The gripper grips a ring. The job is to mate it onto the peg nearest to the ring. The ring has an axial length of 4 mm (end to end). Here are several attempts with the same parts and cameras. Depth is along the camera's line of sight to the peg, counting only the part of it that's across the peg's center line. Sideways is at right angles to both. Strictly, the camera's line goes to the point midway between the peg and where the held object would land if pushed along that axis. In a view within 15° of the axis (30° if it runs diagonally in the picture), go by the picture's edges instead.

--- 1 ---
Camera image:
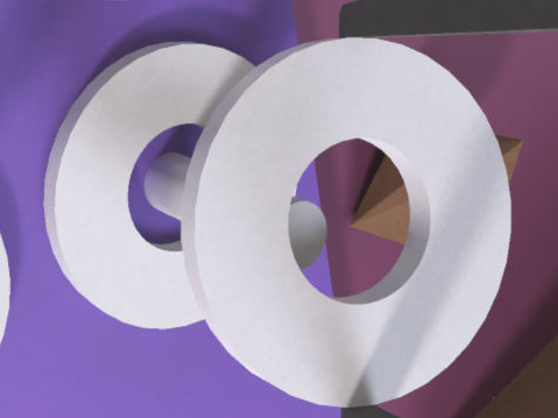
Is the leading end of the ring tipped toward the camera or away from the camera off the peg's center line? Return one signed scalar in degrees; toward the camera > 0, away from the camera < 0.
-11
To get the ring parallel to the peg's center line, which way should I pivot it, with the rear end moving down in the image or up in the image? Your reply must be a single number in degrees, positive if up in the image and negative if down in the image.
-4
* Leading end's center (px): (342, 216)
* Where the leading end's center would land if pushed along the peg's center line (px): (310, 204)

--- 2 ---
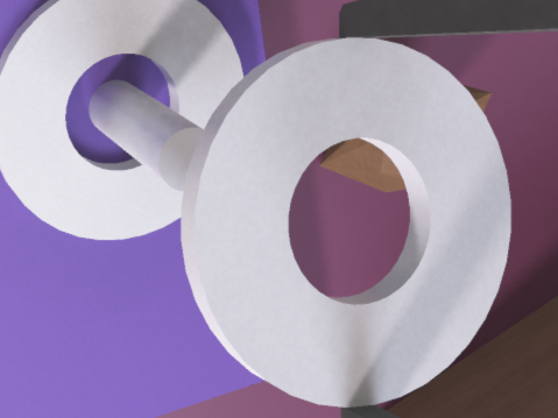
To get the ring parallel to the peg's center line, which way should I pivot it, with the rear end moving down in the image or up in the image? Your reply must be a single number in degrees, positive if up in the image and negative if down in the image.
-11
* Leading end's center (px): (342, 216)
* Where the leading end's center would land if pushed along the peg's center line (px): (263, 167)

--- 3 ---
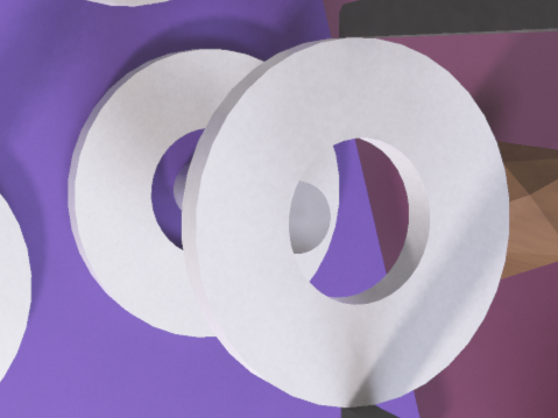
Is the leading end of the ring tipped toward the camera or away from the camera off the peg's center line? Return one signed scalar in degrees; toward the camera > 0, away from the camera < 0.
3
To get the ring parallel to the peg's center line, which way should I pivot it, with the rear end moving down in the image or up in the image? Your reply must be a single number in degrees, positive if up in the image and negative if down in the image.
-1
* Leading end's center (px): (341, 216)
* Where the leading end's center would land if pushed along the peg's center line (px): (317, 209)

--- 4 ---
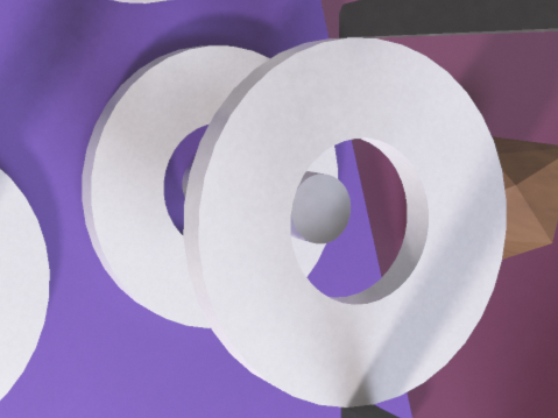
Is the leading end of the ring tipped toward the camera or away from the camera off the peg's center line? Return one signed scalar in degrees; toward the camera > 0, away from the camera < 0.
0
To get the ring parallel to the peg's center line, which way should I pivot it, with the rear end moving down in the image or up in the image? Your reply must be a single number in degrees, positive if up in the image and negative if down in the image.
0
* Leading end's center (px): (341, 216)
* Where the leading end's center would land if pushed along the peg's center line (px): (302, 207)

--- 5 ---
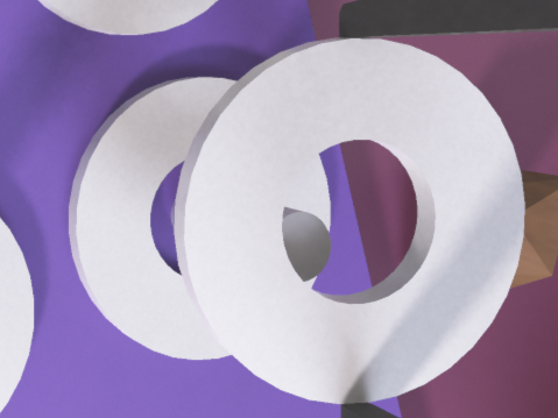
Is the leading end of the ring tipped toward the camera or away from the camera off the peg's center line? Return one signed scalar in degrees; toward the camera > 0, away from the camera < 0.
-6
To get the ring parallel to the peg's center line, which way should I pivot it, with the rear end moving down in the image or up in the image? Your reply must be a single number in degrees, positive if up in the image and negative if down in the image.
5
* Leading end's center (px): (344, 215)
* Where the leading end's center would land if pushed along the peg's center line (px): (303, 205)

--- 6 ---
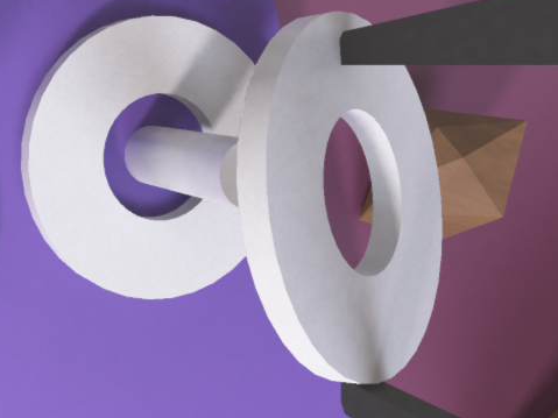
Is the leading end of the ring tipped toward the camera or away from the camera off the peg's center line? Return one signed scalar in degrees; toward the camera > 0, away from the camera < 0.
25
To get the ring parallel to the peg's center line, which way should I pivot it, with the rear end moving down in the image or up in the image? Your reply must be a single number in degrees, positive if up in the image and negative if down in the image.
-12
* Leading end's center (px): (335, 192)
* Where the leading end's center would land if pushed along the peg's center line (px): (287, 183)

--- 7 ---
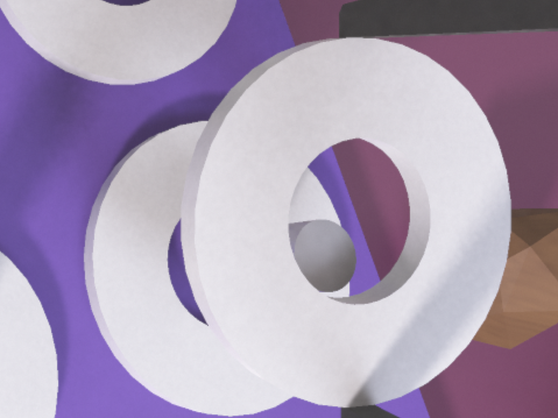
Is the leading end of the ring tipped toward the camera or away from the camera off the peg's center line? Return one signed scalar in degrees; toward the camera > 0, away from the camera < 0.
-2
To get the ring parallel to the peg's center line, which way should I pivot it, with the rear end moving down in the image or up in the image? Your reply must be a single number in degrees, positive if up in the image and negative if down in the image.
13
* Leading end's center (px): (342, 216)
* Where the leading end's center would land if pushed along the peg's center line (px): (309, 220)

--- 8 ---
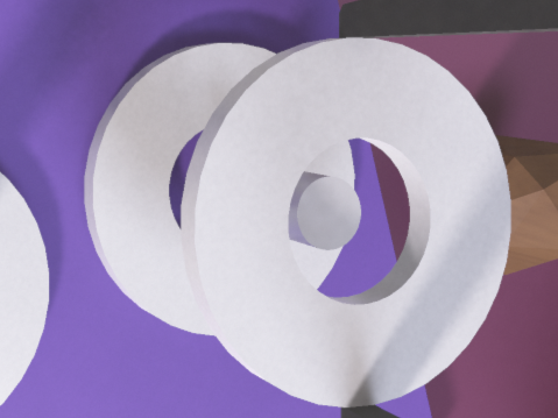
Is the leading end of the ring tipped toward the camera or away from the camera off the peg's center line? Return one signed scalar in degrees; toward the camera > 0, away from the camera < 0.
0
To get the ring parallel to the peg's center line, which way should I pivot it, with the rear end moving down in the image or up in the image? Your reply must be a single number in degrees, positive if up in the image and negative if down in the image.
0
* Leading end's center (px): (342, 216)
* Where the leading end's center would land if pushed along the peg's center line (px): (329, 213)
